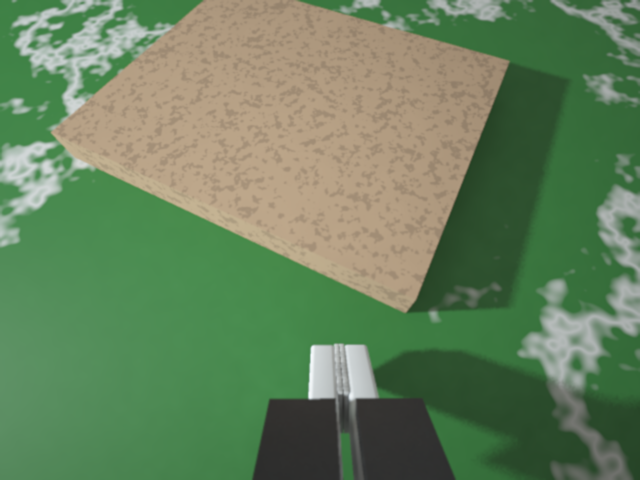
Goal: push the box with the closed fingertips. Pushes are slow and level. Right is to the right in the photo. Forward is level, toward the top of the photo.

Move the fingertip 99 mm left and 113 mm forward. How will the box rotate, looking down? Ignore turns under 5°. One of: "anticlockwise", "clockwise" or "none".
clockwise

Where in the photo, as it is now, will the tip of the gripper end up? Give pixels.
[157, 147]

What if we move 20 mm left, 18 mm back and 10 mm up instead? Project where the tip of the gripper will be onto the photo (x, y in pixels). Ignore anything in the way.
[285, 409]

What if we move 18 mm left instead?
[294, 361]

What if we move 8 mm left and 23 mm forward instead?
[318, 306]
